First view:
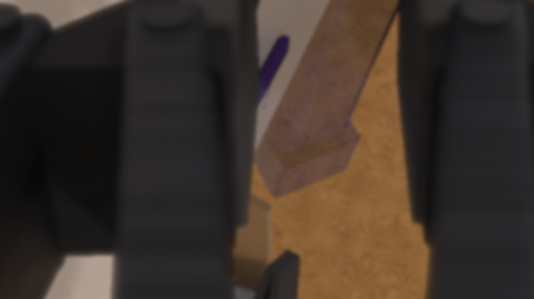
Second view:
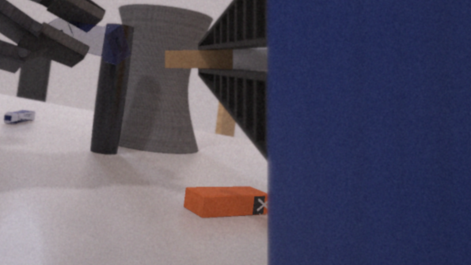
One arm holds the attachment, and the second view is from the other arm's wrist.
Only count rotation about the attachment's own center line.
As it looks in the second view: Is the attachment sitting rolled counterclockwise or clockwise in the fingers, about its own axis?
Clockwise
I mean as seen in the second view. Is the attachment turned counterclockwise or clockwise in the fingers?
Clockwise
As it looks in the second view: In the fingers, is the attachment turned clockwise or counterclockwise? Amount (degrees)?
Clockwise, 27°
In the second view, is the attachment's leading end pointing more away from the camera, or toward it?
Toward
